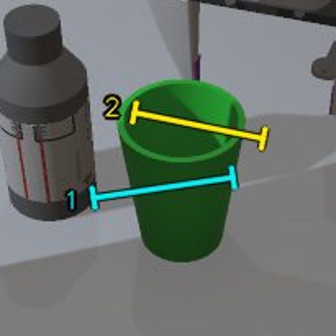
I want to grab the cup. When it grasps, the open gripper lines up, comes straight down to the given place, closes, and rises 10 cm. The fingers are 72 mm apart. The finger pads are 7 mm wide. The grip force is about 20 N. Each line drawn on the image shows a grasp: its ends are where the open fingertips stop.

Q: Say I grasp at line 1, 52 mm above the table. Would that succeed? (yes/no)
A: no
